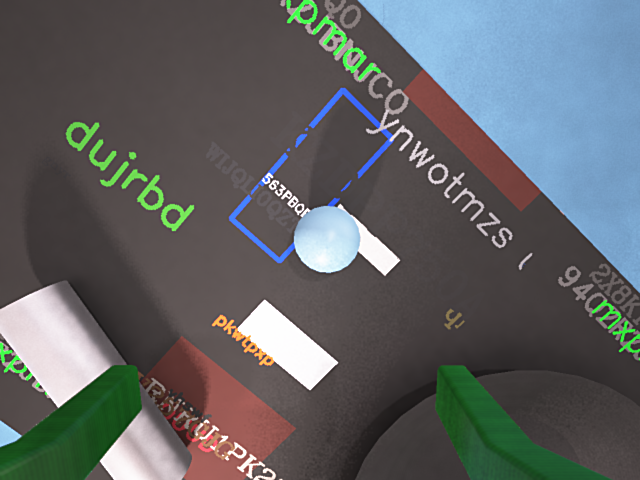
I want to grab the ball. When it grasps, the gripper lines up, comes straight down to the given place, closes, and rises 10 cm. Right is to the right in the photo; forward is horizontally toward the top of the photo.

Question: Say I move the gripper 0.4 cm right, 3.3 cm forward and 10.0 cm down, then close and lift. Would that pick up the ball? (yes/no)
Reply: yes
